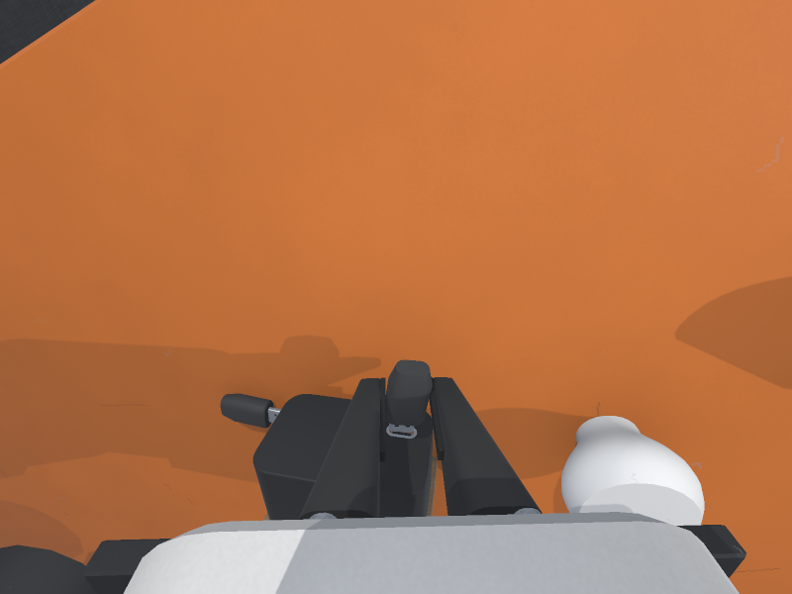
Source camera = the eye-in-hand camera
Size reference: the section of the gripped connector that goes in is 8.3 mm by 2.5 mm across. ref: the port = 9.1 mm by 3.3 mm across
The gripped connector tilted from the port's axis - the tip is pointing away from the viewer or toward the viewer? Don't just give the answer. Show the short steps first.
Tip at (400, 429)
20 mm back along its center line: (409, 387)
If it were straight, that would be at (400, 383)
The difference has a component of 3.7 px toward the viewer
At about 2.23 px/mm, that's 3.7 / 2.23 = 1.7 mm
Its back end leans asin(1.7 / 20) = 5° that way, so its tip points away from the viewer
So: Away
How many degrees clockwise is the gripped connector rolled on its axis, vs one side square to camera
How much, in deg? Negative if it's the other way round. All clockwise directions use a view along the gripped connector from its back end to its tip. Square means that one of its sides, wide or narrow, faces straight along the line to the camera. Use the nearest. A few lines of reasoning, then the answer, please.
Across its tip, its midline runs from (388, 428) to (412, 429)
Square to the camera, that would run from (389, 426) to (412, 431)
So it's rolled about 11° anticlockwise
So: -11
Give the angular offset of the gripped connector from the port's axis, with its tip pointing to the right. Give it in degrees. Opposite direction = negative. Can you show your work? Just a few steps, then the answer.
Tip at (400, 429)
20 mm back along its center line: (409, 387)
If it were straight, that would be at (400, 383)
The difference has a component of 8.5 px to the right
At about 3.23 px/mm, that's 8.5 / 3.23 = 2.6 mm
Its back end leans asin(2.6 / 20) = 7° that way, so its tip points to the left
So: -7
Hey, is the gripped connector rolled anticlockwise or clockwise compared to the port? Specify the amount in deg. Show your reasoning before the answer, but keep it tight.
Across its tip, its midline runs from (388, 428) to (412, 429)
Matched to the port, that would run from (389, 426) to (412, 432)
So it's rolled about 12° anticlockwise
So: 12° anticlockwise
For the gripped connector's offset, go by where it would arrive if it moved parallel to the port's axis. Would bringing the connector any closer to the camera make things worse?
Yes
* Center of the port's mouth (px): (401, 431)
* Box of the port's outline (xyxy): [389, 426, 414, 436]
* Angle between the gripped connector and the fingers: 85°
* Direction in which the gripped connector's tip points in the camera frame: [-0.12, 0.83, 0.54]
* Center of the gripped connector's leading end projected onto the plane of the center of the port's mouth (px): (401, 444)
